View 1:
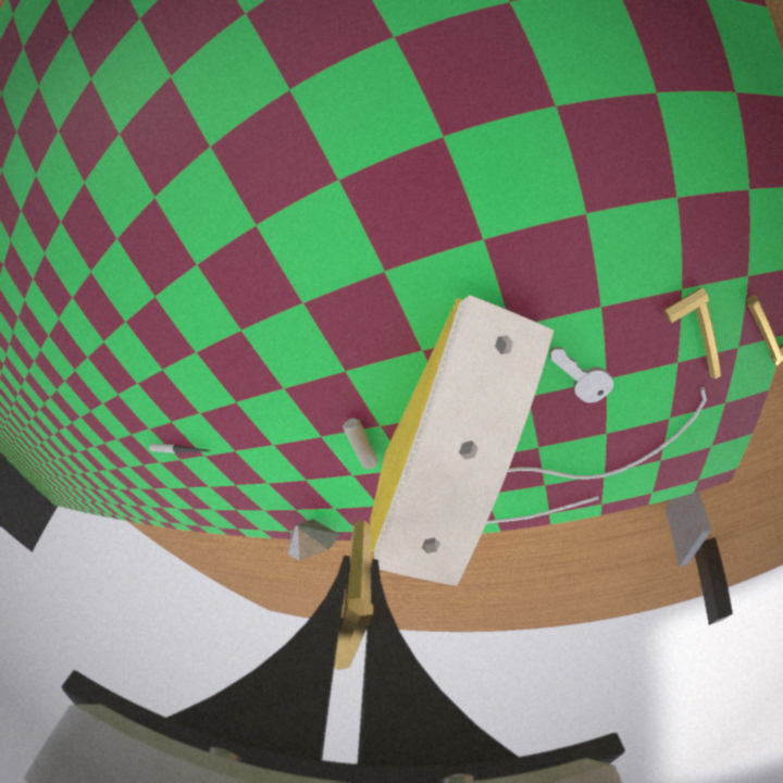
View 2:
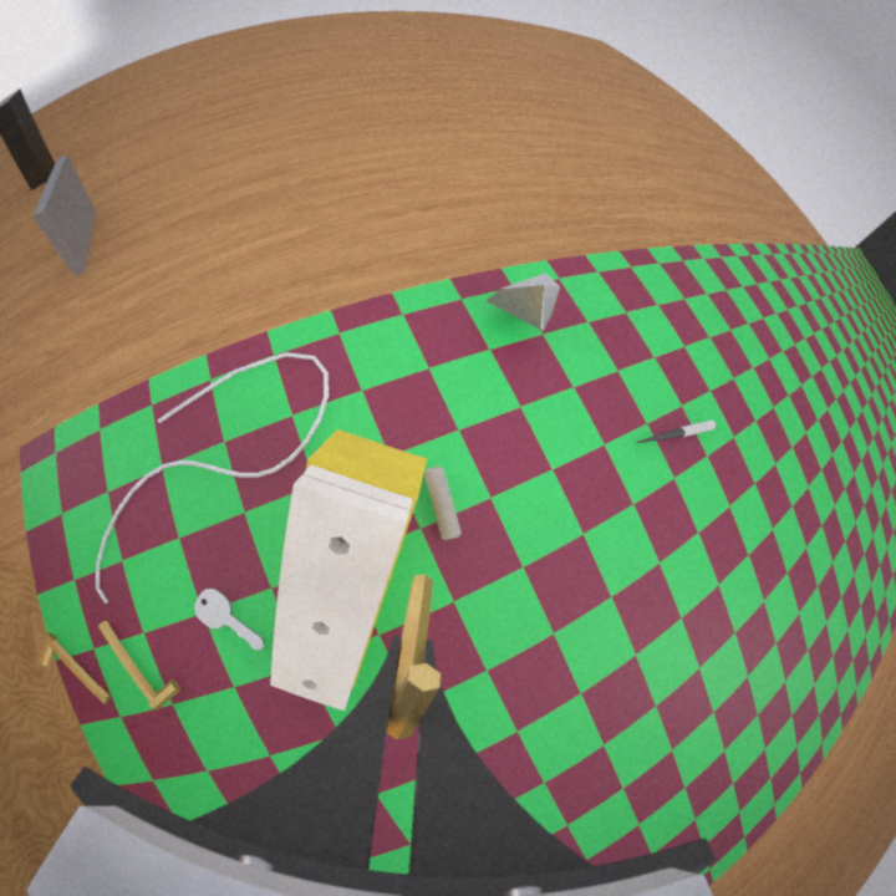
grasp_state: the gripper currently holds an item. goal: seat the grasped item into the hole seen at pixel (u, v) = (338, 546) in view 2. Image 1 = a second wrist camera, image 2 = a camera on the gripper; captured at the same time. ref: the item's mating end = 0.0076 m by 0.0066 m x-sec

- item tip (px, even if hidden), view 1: (361, 527)
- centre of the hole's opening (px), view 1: (430, 545)
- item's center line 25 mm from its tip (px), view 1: (359, 559)
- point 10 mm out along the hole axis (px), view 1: (434, 557)
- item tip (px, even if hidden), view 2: (422, 581)
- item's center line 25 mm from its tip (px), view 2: (414, 633)
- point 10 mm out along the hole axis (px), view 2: (330, 562)
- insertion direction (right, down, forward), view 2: [0.04, -0.34, 0.94]
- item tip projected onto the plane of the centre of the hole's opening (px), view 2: (423, 576)
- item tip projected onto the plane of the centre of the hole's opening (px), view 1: (361, 524)
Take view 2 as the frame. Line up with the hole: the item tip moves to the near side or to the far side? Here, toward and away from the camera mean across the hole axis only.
near side
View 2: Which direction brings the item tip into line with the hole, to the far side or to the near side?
near side
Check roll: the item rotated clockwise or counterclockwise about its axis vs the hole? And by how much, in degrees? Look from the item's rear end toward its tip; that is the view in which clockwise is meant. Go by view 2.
1° counterclockwise
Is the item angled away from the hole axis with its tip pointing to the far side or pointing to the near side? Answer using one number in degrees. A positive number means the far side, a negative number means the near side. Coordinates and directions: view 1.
0
